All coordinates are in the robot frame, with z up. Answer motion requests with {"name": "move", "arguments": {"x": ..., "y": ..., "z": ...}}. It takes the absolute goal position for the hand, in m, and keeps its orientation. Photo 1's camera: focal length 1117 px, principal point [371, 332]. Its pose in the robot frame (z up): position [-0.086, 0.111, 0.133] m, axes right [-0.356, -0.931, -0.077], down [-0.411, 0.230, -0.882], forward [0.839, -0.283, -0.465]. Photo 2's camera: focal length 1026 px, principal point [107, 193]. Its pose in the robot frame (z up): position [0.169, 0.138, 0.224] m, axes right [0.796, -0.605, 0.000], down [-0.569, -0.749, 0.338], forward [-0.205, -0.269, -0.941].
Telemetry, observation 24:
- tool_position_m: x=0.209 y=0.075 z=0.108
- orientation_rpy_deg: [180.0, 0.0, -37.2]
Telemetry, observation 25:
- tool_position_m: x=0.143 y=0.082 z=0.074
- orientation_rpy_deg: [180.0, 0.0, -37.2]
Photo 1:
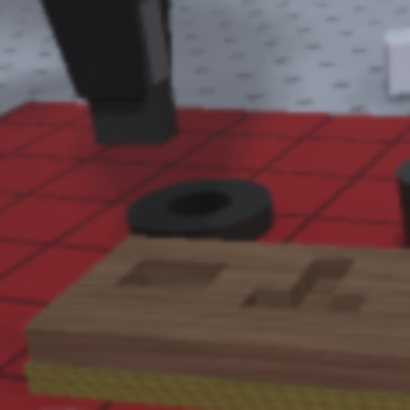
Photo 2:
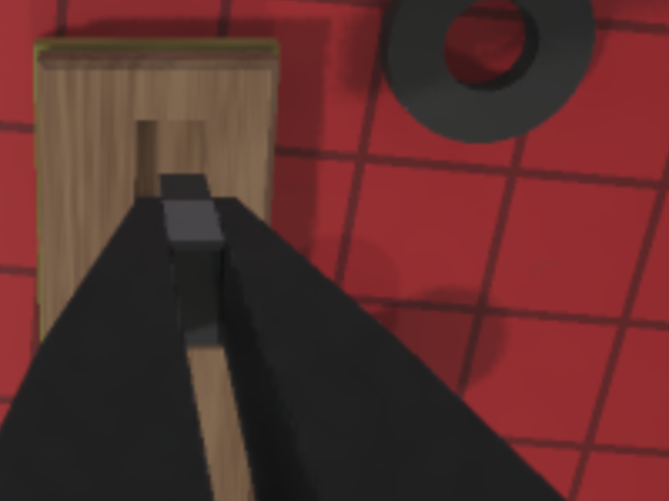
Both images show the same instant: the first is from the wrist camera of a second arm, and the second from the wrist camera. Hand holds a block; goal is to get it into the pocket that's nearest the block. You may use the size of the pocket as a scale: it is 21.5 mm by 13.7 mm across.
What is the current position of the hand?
x=0.143 y=0.082 z=0.074

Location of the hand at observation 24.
x=0.209 y=0.075 z=0.108

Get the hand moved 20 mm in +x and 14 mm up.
{"name": "move", "arguments": {"x": 0.163, "y": 0.082, "z": 0.088}}
